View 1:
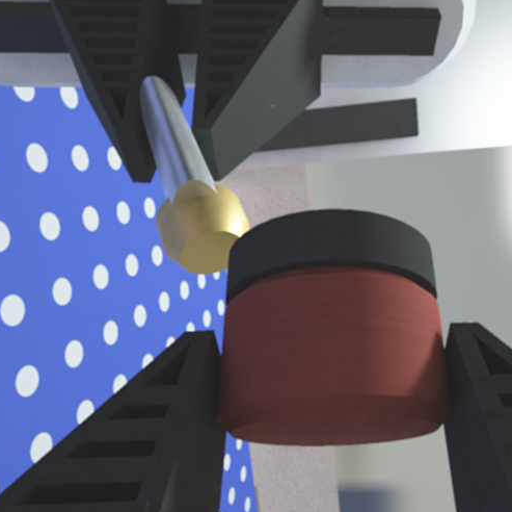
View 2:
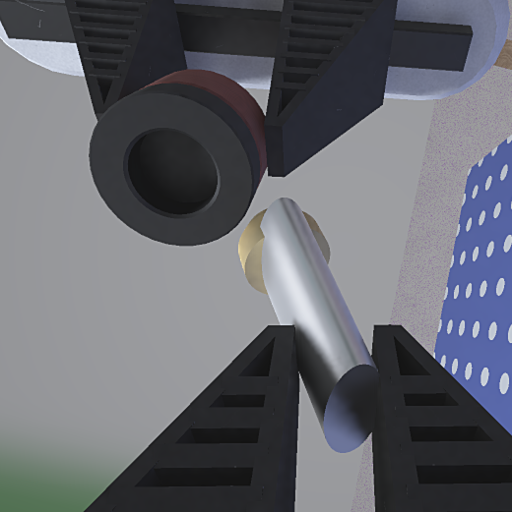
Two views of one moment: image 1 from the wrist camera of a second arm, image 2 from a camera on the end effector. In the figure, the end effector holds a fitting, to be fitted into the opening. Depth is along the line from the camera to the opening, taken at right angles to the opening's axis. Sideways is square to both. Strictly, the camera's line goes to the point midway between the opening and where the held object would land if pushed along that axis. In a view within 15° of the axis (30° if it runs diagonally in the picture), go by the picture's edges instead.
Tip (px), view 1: (213, 253)
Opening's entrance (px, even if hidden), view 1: (330, 260)
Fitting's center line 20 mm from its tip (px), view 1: (185, 179)
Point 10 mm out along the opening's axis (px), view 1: (329, 206)
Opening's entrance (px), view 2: (171, 175)
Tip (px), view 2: (274, 231)
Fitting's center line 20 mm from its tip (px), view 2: (306, 303)
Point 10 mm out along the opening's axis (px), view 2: (153, 195)
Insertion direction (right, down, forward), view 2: [0.01, -0.49, 0.87]
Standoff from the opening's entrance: 6 mm
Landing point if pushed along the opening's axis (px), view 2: (278, 218)
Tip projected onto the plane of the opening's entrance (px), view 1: (210, 284)
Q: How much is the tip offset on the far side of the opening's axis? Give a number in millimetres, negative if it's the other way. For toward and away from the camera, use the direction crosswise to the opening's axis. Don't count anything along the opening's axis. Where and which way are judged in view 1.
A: +10
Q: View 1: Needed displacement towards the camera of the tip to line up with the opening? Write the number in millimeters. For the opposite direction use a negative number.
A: +10
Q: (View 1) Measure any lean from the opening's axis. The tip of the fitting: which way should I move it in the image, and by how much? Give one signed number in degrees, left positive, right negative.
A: 20°
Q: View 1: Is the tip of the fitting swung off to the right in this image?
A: Yes.
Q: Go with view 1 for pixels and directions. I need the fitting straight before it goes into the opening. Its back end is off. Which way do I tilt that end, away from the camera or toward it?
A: Toward the camera.
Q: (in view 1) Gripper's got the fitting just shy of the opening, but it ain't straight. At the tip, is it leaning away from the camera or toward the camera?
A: Toward
